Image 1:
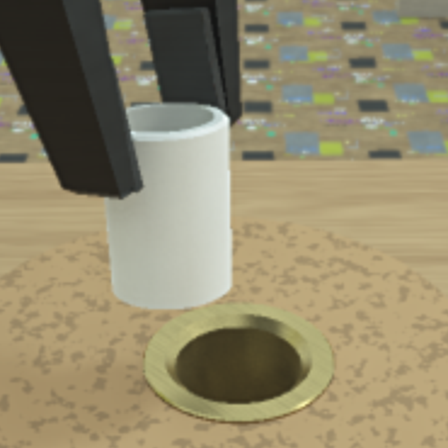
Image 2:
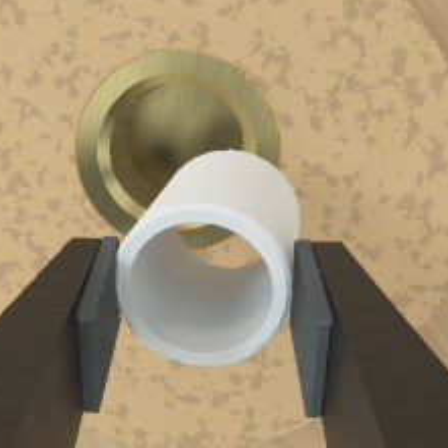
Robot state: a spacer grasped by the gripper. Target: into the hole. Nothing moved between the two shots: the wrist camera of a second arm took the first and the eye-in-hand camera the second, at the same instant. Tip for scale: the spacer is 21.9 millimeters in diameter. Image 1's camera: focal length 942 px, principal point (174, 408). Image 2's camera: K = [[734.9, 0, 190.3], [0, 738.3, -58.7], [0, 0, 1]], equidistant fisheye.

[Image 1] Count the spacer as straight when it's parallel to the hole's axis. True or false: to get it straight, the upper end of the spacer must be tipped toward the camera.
True
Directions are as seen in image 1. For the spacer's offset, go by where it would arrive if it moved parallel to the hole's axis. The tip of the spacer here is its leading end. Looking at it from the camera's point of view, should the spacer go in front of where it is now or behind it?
behind
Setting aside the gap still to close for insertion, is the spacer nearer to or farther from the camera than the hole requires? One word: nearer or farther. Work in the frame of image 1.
nearer
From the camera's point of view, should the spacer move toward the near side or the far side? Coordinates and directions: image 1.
Toward the far side.
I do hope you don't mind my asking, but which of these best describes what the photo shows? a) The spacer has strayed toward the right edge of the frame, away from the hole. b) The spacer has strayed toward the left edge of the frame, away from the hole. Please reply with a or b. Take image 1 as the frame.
b
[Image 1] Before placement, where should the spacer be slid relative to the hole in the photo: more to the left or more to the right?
It should be slid more to the right.
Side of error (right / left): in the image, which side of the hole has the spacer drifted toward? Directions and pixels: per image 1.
Left
